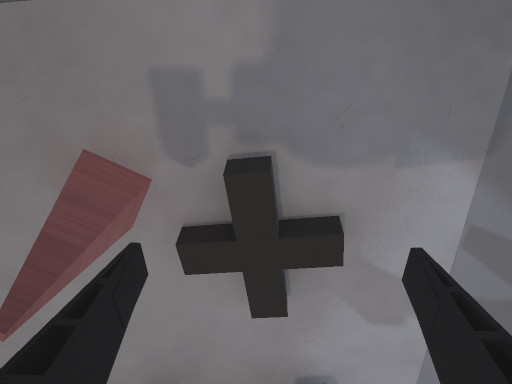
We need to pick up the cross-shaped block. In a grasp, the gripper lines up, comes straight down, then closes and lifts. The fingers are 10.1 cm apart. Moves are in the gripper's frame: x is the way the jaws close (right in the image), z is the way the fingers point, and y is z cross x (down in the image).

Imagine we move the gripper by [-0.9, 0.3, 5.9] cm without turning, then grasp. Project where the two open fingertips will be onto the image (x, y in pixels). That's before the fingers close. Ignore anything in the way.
[164, 187] and [352, 189]

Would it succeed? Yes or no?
Yes
